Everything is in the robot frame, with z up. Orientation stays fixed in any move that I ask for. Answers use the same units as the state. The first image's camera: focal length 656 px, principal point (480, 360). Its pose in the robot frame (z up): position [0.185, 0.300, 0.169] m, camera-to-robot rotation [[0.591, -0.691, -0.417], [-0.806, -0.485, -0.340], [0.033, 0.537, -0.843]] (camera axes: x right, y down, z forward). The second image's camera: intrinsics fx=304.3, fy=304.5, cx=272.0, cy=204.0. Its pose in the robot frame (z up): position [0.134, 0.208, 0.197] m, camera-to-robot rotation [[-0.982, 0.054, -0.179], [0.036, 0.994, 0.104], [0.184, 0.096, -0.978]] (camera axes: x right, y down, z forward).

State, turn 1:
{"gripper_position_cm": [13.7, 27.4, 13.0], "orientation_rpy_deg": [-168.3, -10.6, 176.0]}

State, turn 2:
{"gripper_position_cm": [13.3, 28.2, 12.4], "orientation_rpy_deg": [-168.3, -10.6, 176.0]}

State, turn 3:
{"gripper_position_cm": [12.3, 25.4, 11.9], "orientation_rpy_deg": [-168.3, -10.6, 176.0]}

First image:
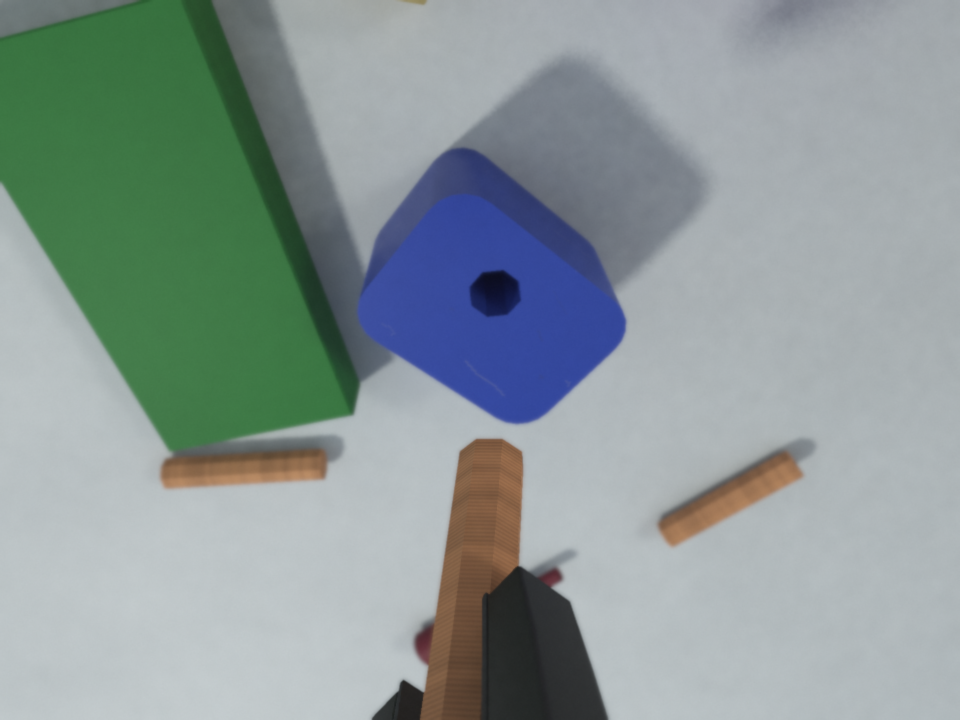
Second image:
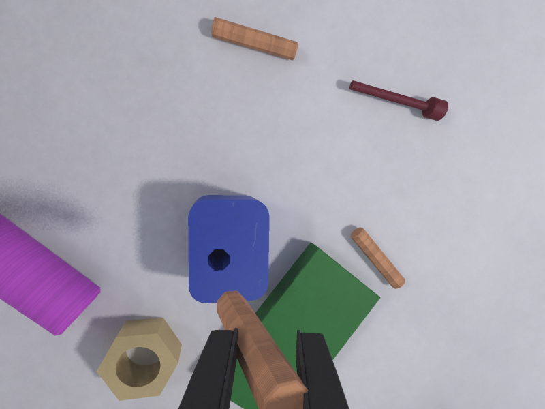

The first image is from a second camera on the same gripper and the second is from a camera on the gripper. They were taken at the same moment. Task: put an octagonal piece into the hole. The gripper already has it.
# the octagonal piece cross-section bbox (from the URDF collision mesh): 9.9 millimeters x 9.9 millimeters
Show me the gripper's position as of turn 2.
[13.3, 28.2, 12.4]

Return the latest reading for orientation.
[-168.3, -10.6, 176.0]

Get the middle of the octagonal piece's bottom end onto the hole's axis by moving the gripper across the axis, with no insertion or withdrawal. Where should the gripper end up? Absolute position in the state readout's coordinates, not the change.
[12.6, 25.2, 11.9]
